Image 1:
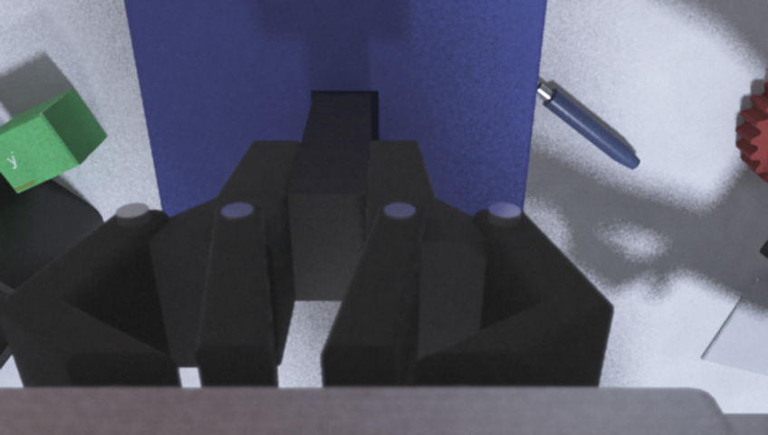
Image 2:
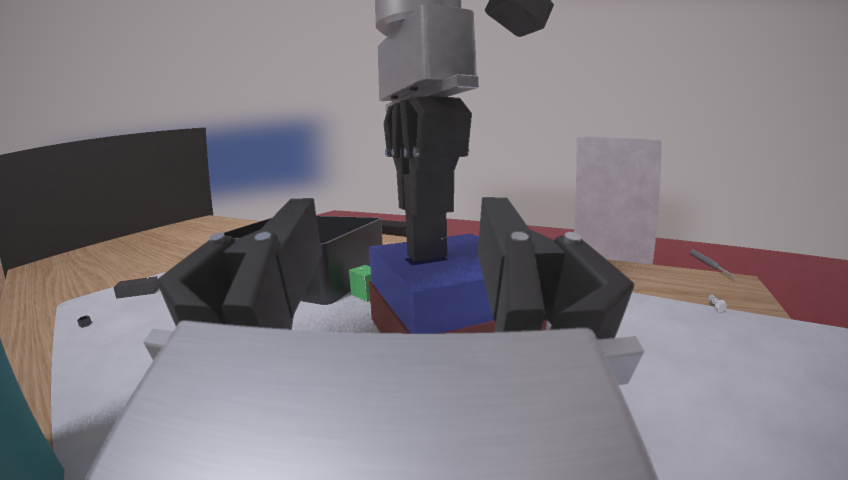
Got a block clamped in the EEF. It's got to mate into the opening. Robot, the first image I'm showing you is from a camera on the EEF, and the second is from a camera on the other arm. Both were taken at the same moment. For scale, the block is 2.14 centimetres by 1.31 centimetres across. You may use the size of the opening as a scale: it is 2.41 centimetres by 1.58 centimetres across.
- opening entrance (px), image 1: (346, 139)
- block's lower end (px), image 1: (343, 137)
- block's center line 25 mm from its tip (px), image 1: (337, 184)
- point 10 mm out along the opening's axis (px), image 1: (343, 155)
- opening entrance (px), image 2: (426, 259)
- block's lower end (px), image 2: (427, 256)
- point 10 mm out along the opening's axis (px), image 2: (425, 243)
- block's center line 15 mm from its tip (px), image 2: (426, 232)
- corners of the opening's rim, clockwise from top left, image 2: (403, 258), (438, 253), (449, 259), (411, 265)
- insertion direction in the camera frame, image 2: [0.03, 0.97, 0.25]
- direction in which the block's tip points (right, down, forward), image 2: [0.04, 0.97, 0.25]
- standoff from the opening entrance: 1.7 mm
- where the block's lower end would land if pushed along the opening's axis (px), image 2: (427, 258)
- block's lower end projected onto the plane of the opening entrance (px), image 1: (344, 135)
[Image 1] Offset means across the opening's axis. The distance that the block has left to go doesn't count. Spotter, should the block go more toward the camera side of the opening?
No
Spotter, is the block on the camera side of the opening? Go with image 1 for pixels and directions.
Yes
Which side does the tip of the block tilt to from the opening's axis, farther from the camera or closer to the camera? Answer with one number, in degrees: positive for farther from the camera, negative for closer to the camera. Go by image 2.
0
